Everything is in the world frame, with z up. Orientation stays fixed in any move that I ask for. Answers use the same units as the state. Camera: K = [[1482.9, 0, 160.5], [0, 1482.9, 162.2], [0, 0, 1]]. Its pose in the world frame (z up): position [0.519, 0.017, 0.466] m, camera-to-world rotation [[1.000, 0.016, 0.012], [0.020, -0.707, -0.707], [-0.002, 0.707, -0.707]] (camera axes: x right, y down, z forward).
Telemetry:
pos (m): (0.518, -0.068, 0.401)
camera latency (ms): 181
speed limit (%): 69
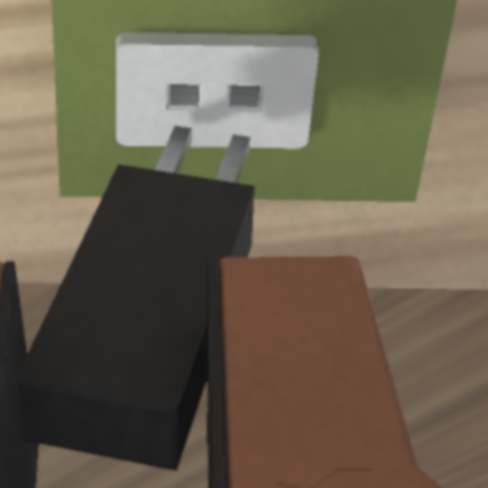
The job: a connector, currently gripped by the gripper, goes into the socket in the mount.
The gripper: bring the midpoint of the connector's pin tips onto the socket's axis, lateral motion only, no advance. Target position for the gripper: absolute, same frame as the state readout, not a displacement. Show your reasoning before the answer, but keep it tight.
Now at (0.518, -0.068, 0.401)
Move by (0.000, 0.003, 0.000)
x: 0.518 + 0.000 = 0.518
y: -0.068 + 0.003 = -0.065
z: 0.401 + 0.000 = 0.401
Answer: (0.518, -0.065, 0.401)
